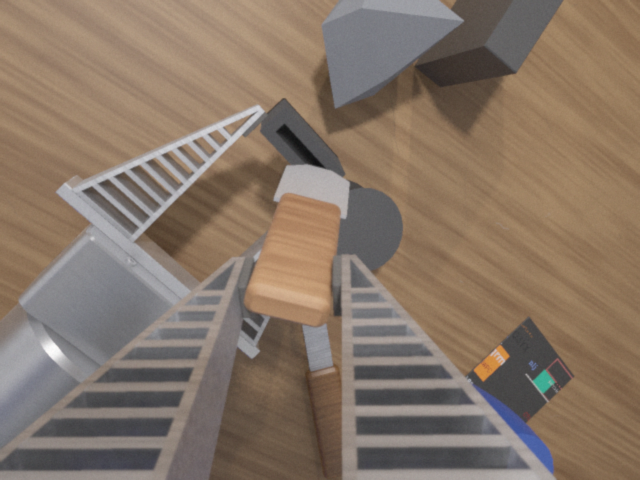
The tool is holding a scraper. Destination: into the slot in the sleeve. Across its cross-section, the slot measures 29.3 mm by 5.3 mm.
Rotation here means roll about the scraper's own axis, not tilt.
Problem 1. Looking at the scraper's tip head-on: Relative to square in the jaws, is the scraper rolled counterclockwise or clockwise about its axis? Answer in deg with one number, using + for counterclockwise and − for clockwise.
16
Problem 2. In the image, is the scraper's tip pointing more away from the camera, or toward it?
Away
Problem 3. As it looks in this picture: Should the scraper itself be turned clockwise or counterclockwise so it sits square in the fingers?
Counterclockwise
